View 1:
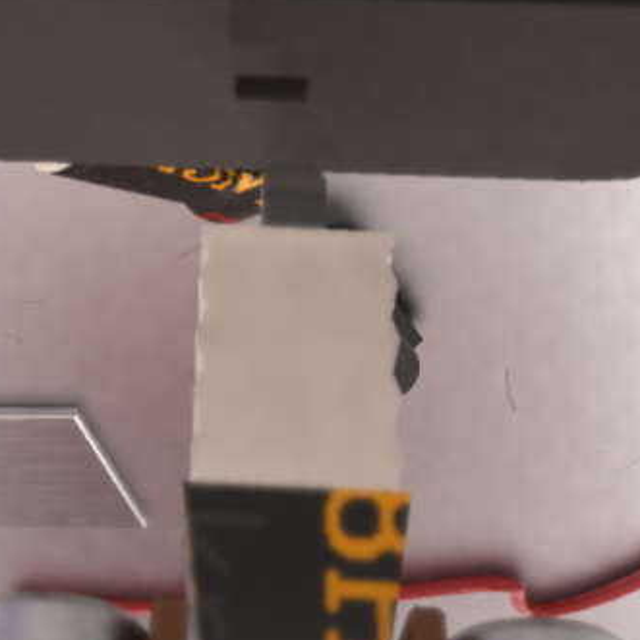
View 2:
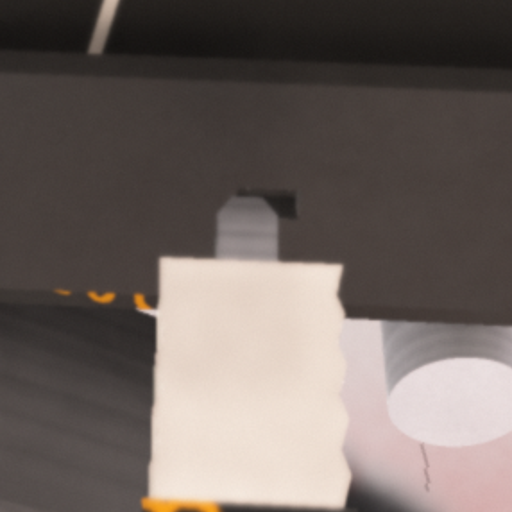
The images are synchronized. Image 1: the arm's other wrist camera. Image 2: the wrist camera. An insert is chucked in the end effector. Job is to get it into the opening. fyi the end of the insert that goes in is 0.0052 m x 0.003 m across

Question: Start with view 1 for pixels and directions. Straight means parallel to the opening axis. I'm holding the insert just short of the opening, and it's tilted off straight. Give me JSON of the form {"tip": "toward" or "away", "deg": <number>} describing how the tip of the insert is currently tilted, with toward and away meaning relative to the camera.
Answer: {"tip": "away", "deg": 8.9}
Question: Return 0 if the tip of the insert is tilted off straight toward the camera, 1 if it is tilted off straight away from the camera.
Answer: 1
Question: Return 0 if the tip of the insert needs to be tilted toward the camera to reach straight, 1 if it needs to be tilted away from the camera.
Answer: 0
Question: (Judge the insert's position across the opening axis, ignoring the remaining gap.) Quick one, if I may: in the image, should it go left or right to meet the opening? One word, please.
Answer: left
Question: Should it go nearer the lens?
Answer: Yes
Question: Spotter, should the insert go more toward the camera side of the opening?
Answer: Yes
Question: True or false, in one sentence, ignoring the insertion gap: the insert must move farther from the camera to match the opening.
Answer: False, it must not move farther from the camera.
